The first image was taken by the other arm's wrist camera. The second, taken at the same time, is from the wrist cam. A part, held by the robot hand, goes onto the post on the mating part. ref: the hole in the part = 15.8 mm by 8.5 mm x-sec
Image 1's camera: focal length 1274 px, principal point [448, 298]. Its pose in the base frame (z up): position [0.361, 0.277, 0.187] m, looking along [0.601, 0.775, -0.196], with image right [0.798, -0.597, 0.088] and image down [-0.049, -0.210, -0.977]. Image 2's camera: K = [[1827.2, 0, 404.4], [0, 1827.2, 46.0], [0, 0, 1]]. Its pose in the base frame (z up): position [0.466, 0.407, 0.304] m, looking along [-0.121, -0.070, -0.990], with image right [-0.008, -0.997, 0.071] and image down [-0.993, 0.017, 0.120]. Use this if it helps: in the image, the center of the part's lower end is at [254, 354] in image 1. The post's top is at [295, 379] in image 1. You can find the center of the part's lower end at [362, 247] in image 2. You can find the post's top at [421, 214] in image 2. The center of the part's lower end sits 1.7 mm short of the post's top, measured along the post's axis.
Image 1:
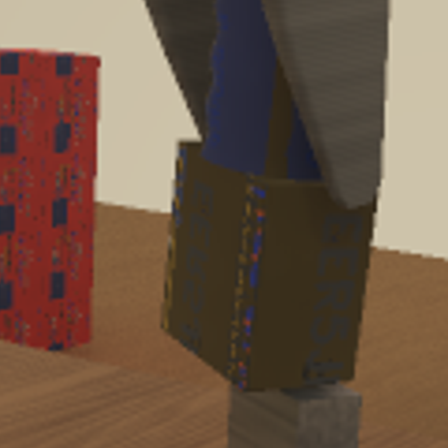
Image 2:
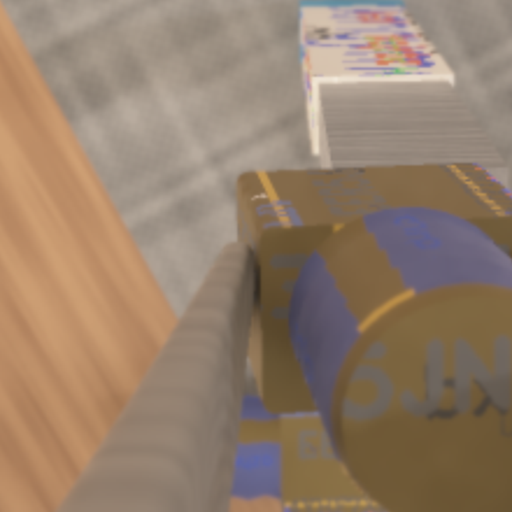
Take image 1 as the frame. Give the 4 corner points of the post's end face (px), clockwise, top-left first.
[231, 365], [291, 359], [362, 394], [298, 401]
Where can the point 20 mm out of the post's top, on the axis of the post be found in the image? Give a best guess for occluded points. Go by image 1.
[306, 201]
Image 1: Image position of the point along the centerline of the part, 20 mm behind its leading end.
[274, 182]
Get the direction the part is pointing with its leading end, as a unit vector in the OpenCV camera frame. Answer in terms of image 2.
[-0.17, -0.12, 0.98]
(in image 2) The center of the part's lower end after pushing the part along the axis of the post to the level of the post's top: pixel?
[361, 242]
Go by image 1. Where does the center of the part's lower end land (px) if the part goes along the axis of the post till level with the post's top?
[253, 369]
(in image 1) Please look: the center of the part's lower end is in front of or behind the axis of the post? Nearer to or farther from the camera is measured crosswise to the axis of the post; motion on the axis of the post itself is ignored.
Behind
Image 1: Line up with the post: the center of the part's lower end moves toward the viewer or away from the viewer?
Toward
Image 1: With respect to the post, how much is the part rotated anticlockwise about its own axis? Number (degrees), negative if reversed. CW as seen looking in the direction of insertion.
0
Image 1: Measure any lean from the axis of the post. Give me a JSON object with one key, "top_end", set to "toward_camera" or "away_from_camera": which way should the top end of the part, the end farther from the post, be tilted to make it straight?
{"top_end": "away_from_camera"}
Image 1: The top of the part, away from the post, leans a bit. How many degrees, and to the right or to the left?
3° to the right
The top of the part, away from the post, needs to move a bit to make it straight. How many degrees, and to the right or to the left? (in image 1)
3° to the left
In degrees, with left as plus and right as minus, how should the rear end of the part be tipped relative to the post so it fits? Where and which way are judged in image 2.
+6°
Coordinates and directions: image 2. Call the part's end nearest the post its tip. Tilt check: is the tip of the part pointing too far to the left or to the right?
left
